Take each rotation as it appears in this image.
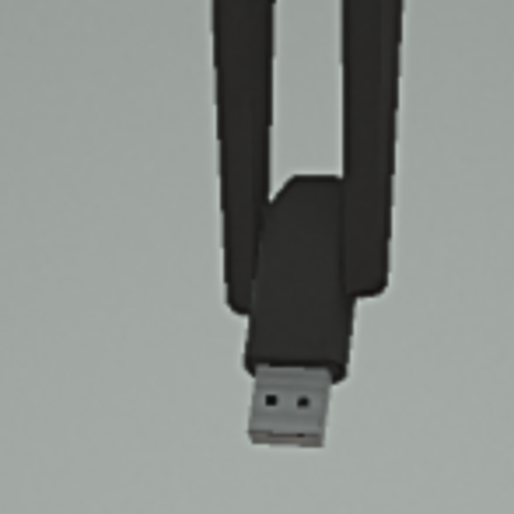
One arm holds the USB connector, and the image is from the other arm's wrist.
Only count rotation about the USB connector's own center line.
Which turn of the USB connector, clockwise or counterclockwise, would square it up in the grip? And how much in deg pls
Counterclockwise, 19.4°

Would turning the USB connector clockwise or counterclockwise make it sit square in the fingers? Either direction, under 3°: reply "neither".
Counterclockwise
